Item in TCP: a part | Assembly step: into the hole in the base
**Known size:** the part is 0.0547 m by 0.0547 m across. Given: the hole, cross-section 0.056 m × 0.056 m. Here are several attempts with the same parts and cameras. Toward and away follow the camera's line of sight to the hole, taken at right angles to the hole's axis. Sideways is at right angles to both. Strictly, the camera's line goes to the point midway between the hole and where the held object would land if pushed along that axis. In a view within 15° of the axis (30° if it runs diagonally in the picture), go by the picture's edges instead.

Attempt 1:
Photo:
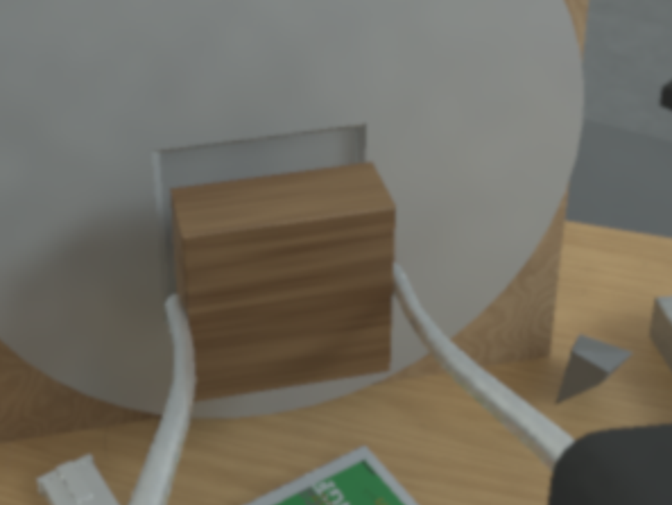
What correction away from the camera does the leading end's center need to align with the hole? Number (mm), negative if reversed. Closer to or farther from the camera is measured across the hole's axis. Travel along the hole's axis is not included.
0.0
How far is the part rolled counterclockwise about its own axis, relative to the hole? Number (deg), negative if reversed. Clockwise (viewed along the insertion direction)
0
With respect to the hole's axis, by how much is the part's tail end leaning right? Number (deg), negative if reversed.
0
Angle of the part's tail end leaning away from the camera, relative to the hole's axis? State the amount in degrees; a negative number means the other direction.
0
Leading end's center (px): (273, 256)
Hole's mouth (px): (262, 226)
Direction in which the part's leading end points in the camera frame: [-0.16, -0.41, 0.90]

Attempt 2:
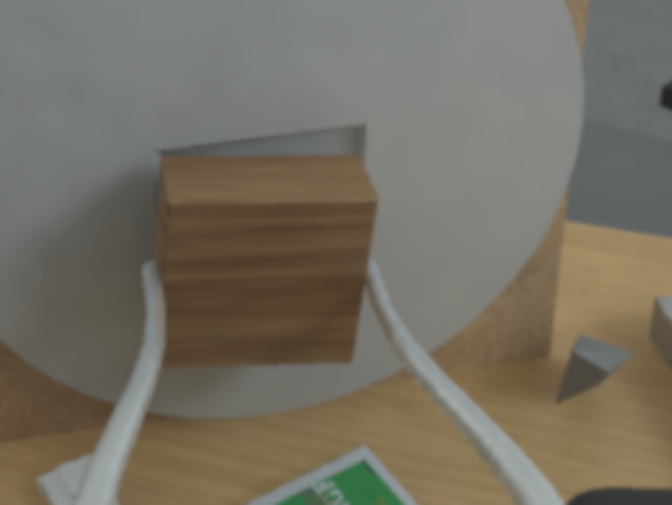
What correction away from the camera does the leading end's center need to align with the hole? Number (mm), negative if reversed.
2.1
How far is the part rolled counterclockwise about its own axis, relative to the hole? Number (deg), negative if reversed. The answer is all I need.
-7
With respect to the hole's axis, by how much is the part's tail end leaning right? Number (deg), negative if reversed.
-2
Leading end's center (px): (252, 237)
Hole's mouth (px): (262, 226)
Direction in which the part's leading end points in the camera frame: [-0.12, -0.42, 0.90]

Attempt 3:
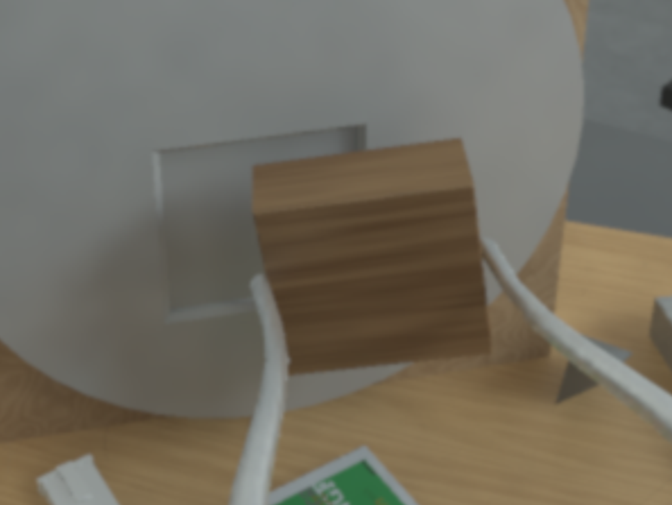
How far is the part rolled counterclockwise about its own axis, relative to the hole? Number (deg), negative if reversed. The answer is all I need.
9
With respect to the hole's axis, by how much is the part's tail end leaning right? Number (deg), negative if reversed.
-12
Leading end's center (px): (369, 233)
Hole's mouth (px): (262, 226)
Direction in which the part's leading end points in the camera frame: [0.05, -0.43, 0.90]

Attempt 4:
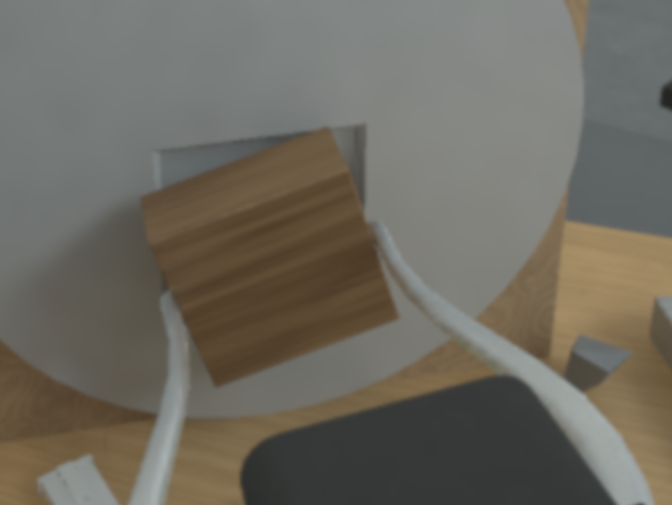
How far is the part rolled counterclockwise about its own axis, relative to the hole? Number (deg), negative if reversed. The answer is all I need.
16
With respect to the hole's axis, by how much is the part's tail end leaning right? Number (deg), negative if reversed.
-1
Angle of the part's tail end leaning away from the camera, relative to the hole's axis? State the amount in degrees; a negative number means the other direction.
0
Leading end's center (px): (263, 234)
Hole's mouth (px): (262, 226)
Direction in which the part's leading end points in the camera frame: [-0.15, -0.42, 0.90]

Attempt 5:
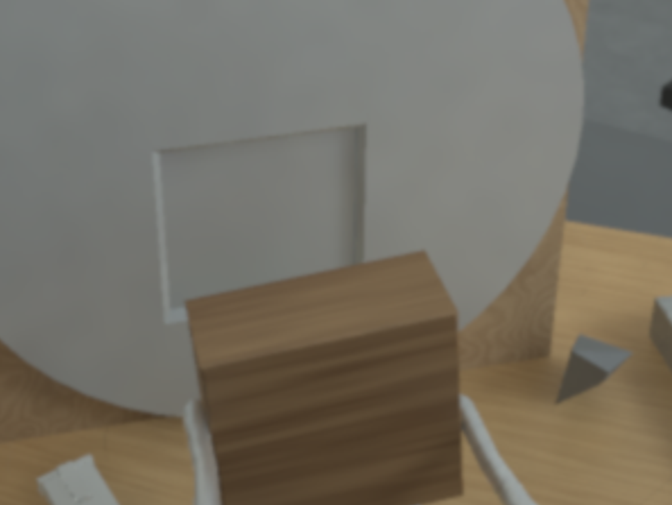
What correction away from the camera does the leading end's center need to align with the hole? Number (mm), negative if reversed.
9.4
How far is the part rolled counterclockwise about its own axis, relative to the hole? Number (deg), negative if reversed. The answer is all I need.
5
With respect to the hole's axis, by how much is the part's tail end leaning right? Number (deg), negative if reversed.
0
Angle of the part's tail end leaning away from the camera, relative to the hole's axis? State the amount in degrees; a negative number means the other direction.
0
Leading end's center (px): (315, 366)
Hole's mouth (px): (262, 226)
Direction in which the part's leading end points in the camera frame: [-0.16, -0.41, 0.90]

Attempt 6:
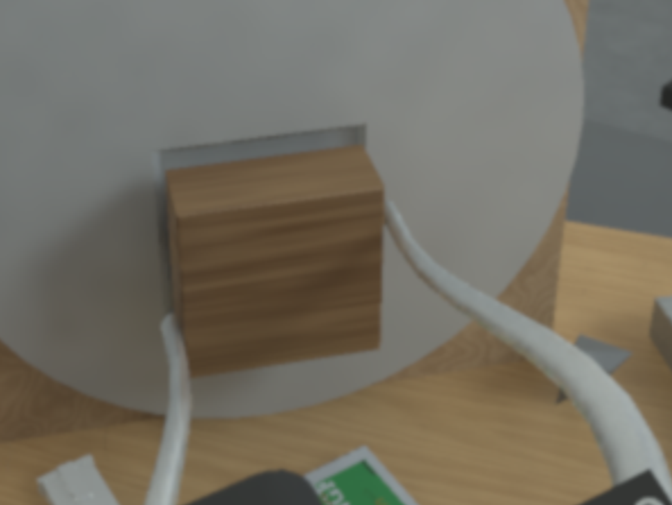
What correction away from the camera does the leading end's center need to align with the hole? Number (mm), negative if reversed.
0.1
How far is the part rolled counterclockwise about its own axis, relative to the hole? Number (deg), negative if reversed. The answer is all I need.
0
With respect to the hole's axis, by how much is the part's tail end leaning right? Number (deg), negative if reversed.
0
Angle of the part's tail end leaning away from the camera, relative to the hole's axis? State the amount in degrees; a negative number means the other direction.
0
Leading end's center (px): (266, 237)
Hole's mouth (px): (262, 226)
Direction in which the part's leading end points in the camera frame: [-0.16, -0.42, 0.90]

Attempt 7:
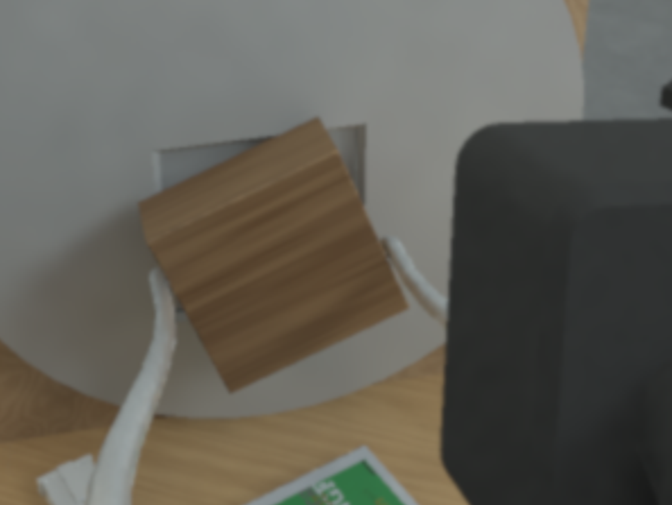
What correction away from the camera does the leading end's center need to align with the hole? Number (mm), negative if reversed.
0.3
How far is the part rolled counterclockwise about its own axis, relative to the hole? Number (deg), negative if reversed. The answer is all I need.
21
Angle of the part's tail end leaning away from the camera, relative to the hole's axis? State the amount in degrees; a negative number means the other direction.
-6
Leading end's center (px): (266, 235)
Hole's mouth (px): (262, 226)
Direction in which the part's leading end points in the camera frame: [-0.15, -0.32, 0.94]

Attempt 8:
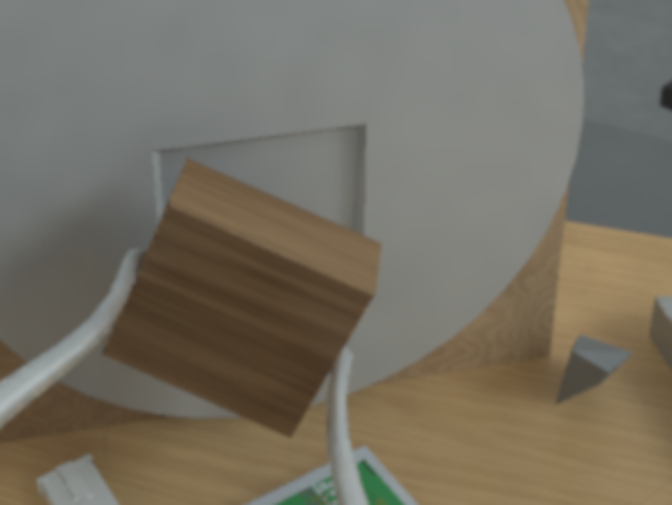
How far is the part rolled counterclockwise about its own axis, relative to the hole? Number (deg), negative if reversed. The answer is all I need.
-23
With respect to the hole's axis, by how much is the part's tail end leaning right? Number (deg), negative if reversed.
-21
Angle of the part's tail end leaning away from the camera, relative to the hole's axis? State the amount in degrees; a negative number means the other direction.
-6
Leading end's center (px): (246, 274)
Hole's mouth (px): (262, 226)
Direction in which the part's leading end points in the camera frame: [0.21, -0.41, 0.89]
